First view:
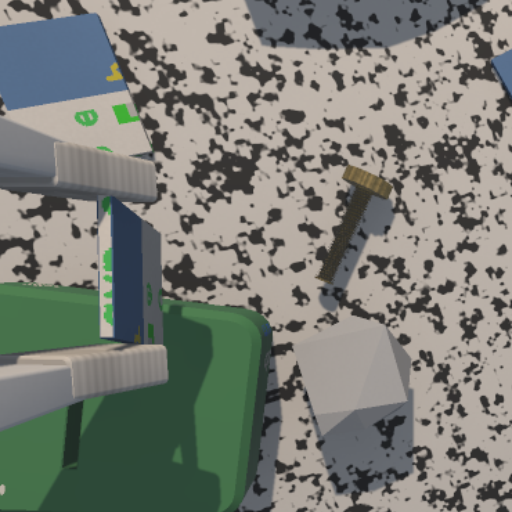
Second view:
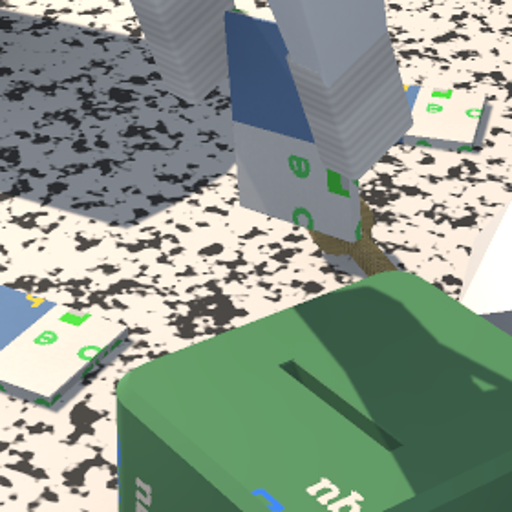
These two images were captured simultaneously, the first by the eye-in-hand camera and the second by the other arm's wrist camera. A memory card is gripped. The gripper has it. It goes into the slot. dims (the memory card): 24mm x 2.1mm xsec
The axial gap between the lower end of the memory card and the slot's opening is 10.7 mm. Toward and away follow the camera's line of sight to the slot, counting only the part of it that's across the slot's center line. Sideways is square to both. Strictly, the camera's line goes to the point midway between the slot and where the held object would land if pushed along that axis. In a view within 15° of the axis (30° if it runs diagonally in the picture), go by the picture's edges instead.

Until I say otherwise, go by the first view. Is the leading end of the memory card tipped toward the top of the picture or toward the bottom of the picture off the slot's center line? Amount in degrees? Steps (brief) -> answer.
Leading end at (156, 291)
30 mm back along its center line: (109, 267)
If it were straight, that would be at (107, 294)
The difference has a component of 26.0 px toward the top of the picture
At about 6.29 px/mm, that's 26.0 / 6.29 = 4.1 mm
Its rear end leans asin(4.1 / 30) = 8° that way, so its leading end points toward the bottom of the picture
So: 8 degrees down
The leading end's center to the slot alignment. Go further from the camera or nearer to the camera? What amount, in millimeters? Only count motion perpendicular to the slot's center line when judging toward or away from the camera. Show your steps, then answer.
The first view: leading end at (156, 291), slot at (74, 413)
The second view: leading end at (299, 222), slot at (339, 403)
Let g be the gap along the axis, d the offset away from the first view's camera, and s the offset downward in the first view
s ≈ -19.1 mm
In the first view it looks -23.5 mm out along the axis: 0.34 g + 0.93 d + 0.14 s = -23.5
In the second view it looks 27.0 mm out along the axis: 0.81 g - 0.54 d - 0.22 s = 27.0
Solving: g = 10.6 mm, d = -26.3 mm
So: 26.3 mm further
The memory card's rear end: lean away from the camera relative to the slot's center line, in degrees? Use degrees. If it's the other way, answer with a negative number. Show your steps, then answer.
Leading end at (156, 291)
30 mm back along its center line: (109, 267)
If it were straight, that would be at (107, 294)
The difference has a component of 12.4 px nearer to the camera
At about 6.91 px/mm, that's 12.4 / 6.91 = 1.8 mm
Its rear end leans asin(1.8 / 30) = 3° that way, so its leading end points further from the camera
So: -3
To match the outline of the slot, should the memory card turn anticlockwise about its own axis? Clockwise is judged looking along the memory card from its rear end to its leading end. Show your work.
Across its leading end, its midline runs from (155, 233) to (157, 349)
Matched to the slot, that would run from (164, 234) to (147, 348)
So it's rolled about 8° anticlockwise
So: No
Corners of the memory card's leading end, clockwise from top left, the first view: (149, 233), (161, 233), (163, 349), (151, 349)
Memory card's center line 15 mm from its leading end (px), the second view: (292, 130)
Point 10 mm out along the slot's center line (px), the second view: (343, 344)
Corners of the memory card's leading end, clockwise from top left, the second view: (239, 207), (249, 202), (361, 239), (352, 243)
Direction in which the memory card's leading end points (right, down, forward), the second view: [0.08, 0.92, 0.39]
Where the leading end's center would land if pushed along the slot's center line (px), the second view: (296, 282)
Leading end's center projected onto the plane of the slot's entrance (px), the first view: (169, 290)
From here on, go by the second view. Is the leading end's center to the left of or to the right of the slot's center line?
Left
